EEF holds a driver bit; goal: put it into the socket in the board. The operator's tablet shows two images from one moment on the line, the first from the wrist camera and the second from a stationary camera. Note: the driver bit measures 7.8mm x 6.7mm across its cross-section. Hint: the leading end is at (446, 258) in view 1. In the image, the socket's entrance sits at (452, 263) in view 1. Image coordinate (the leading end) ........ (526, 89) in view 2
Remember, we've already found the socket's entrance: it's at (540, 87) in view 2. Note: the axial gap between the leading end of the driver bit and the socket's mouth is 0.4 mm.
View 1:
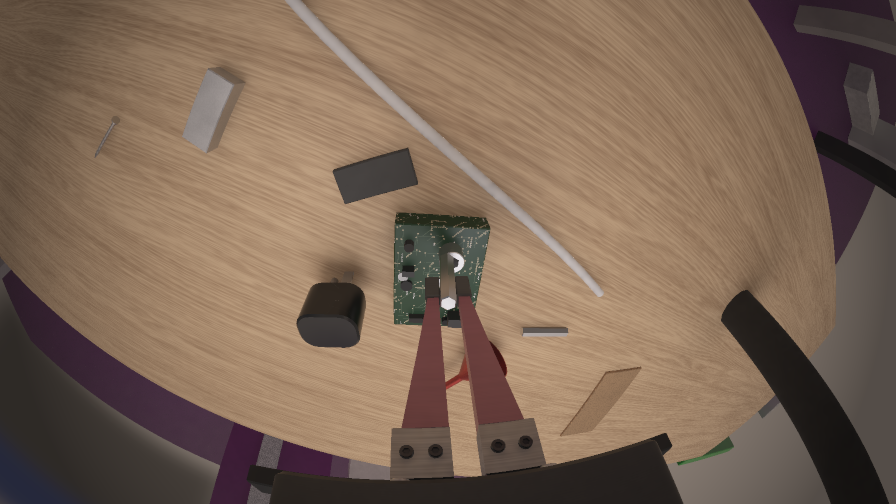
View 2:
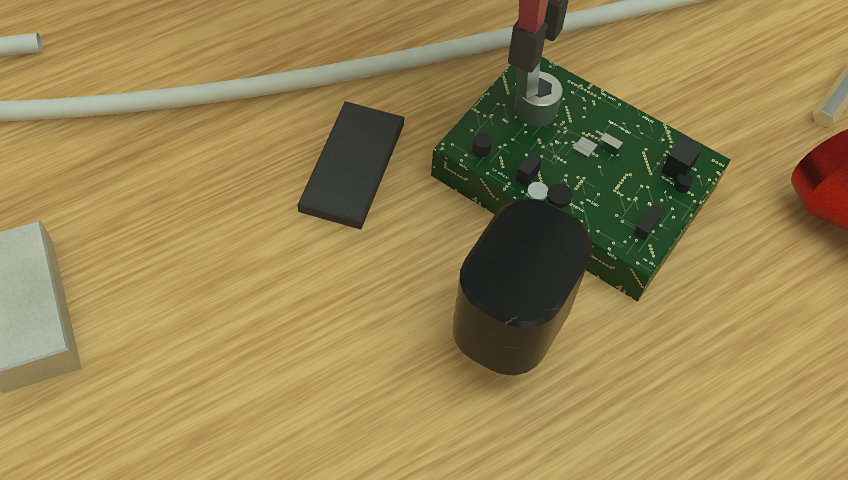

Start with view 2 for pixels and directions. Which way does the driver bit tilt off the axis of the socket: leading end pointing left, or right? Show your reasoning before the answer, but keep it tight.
Leading end at (526, 89)
10 mm back along its center line: (528, 66)
If it were straight, that would be at (531, 66)
The difference has a component of 2.9 px left
At about 3.42 px/mm, that's 2.9 / 3.42 = 0.8 mm
Its tail end leans asin(0.8 / 10) = 5° that way, so its leading end points right
So: right
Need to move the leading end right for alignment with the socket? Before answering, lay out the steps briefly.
Leading end at (526, 89), socket at (540, 87)
Gap along the axis ≈ 0.4 mm
Pushed straight in, it lands at (526, 90)
Its miss has a component of 12.8 px left
Scale that way ≈ 3.32 px/mm
Offset = 12.8 / 3.32 = 3.9 mm
So: yes
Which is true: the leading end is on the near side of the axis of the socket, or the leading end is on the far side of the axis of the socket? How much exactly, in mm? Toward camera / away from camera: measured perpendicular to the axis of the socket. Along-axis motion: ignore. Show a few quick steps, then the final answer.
View 2: leading end at (526, 89), socket at (540, 87)
View 1: leading end at (446, 258), socket at (452, 263)
Let g be the gap along the axis, d the offset away from view 2's camera, and s the offset to the right in view 2
s ≈ -3.9 mm
In view 2 it looks -1.2 mm out along the axis: 0.66 g + 0.75 d + 0.01 s = -1.2
In view 1 it looks -2.7 mm across the axis (right is positive): 0.98 d + 0.18 s = -2.7
Solving: g = 0.6 mm, d = -2.0 mm
So: 2.0 mm to the near side
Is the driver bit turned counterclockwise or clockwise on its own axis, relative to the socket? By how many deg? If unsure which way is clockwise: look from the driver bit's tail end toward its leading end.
0°
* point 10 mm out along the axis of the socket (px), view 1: (453, 273)
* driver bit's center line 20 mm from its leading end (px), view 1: (447, 279)
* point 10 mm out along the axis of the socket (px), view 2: (545, 65)
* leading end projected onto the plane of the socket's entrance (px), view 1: (446, 258)
